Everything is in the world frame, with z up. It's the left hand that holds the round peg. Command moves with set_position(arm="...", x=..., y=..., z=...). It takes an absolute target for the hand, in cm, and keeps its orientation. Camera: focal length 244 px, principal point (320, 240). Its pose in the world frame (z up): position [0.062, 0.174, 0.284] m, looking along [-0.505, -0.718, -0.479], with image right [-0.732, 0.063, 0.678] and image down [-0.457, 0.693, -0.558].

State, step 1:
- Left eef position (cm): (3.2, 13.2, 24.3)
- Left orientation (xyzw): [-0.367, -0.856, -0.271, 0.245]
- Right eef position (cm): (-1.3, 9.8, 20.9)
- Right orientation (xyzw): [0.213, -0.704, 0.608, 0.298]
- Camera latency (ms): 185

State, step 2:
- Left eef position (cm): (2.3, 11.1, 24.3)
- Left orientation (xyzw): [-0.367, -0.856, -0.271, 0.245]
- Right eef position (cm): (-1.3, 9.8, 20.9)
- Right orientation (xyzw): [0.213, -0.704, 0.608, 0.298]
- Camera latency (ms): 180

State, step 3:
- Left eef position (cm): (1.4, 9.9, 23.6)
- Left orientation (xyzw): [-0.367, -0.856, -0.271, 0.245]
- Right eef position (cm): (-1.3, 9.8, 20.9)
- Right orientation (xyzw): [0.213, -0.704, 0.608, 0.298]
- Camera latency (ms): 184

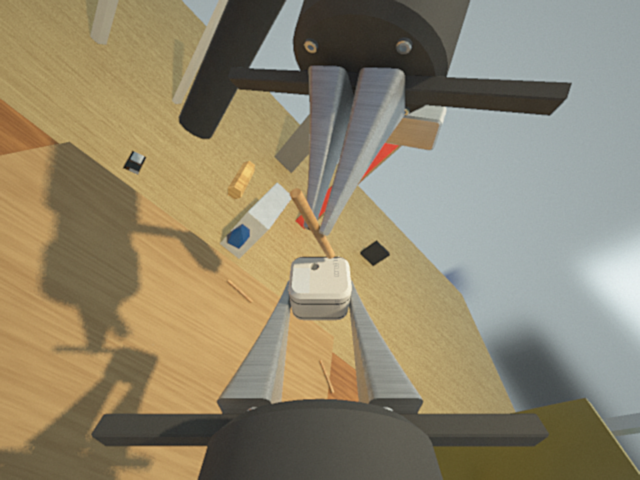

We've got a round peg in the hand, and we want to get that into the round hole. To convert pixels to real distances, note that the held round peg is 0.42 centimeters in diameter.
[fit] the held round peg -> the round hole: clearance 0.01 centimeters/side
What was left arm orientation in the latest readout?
[-0.367, -0.856, -0.271, 0.245]

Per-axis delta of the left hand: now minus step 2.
(-0.9, -1.2, -0.7)

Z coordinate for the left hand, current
23.6 cm
